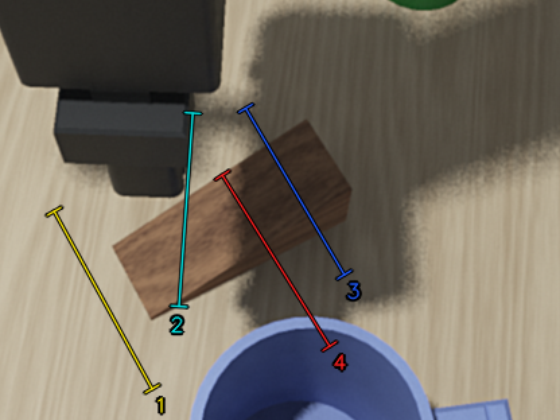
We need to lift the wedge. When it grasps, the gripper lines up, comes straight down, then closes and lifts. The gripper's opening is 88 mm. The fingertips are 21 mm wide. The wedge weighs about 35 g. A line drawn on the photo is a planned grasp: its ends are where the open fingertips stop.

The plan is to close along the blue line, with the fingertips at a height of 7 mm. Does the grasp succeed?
Yes
